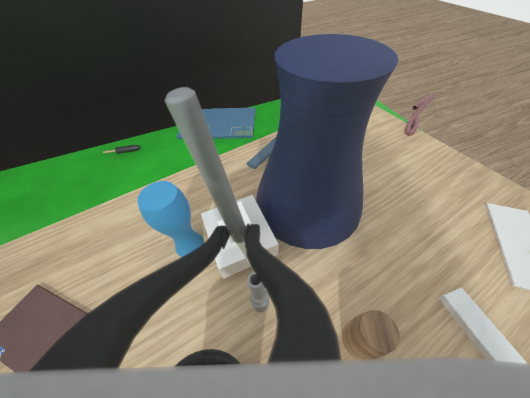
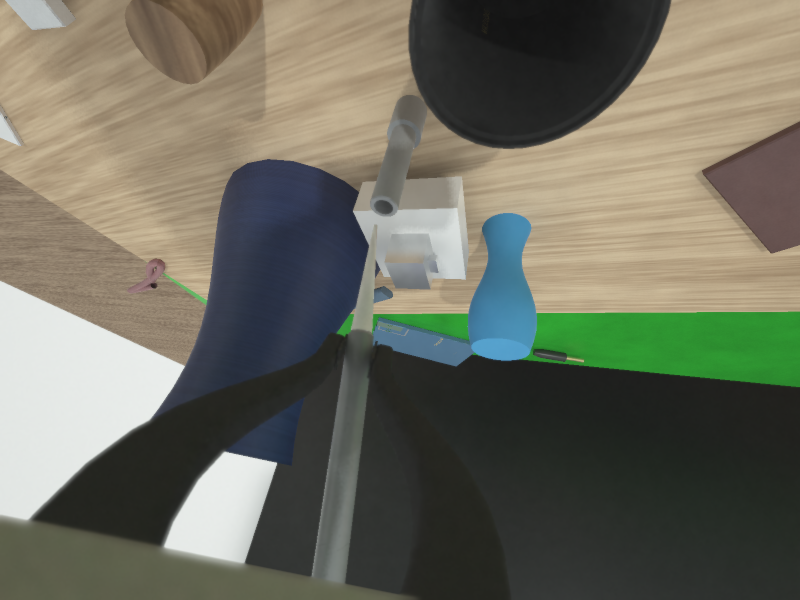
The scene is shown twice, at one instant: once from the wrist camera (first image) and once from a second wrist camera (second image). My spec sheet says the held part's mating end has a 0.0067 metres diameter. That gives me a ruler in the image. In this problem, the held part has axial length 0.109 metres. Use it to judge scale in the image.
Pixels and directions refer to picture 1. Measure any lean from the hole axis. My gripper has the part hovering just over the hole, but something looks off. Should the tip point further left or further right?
Further left.
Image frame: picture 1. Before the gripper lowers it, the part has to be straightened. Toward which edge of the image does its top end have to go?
Right
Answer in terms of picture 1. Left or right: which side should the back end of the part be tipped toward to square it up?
Right
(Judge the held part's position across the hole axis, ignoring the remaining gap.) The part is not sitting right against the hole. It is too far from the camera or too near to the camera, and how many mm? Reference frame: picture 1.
Too far from the camera, by 0.9 mm.
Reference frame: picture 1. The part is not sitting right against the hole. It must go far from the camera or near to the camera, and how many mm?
Near to the camera, by 0.9 mm.
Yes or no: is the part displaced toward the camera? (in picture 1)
No
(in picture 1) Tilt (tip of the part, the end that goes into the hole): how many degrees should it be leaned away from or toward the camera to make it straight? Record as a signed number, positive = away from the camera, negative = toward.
6°
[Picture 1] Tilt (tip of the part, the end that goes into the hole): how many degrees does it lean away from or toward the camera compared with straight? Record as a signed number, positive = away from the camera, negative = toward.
-6°
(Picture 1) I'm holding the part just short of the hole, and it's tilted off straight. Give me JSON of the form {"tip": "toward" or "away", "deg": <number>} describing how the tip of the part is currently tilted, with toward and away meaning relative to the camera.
{"tip": "toward", "deg": 6}
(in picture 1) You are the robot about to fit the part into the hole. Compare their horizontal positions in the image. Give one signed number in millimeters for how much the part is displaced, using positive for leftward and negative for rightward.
-1.3 mm
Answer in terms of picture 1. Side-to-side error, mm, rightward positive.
1.3 mm
